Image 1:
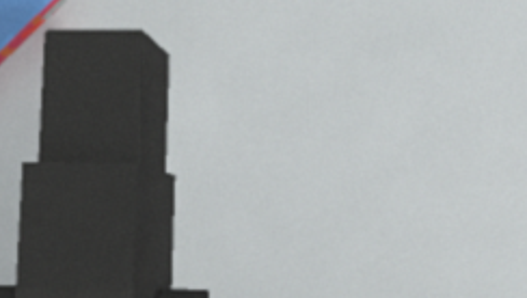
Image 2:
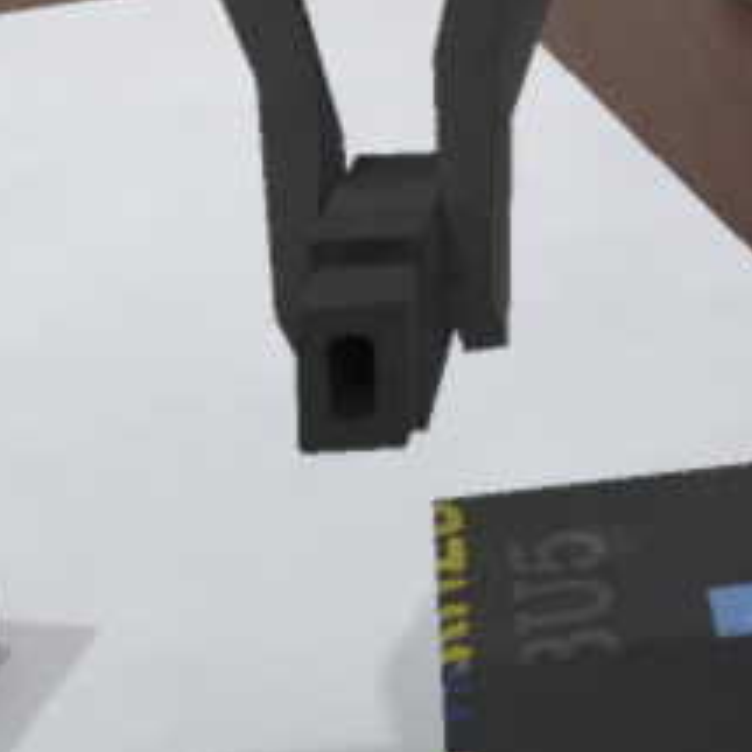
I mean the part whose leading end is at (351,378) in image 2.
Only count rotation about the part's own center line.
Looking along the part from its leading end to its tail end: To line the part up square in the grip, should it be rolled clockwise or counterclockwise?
Counterclockwise
